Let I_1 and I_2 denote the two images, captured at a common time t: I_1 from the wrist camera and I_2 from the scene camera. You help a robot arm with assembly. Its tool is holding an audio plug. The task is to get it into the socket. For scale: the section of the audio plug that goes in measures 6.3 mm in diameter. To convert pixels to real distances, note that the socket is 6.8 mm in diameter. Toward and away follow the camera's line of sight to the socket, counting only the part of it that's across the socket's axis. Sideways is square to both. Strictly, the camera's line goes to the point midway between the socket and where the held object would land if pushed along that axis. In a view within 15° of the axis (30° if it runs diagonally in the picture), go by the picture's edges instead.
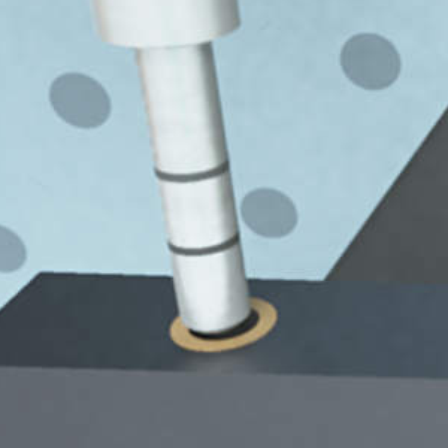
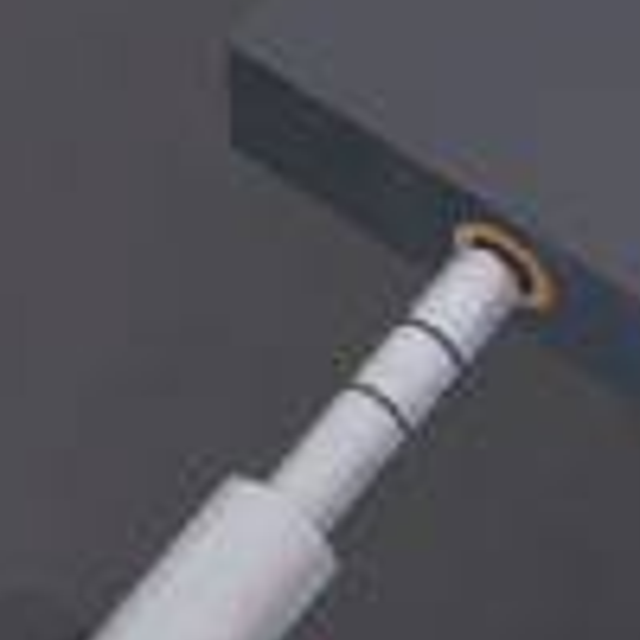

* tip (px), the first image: (217, 320)
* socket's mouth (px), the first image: (224, 322)
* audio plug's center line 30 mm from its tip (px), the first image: (169, 26)
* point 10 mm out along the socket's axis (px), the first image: (210, 234)
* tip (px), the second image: (495, 267)
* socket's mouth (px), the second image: (502, 265)
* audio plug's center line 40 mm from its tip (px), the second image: (204, 618)
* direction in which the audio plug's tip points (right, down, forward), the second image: [0.61, -0.67, 0.41]
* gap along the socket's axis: 1.1 mm
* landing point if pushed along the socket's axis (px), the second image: (503, 258)
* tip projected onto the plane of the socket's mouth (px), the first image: (219, 330)

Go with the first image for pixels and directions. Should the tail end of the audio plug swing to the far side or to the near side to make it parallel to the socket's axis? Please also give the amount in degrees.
0 degrees

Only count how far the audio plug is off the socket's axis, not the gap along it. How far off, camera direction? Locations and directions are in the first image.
1.2 mm too close to the camera.

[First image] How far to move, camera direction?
1.2 mm away from the camera.

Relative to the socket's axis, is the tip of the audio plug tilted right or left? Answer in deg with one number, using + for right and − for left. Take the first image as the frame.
0

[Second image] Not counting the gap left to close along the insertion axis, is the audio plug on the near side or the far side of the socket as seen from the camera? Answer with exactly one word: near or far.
near
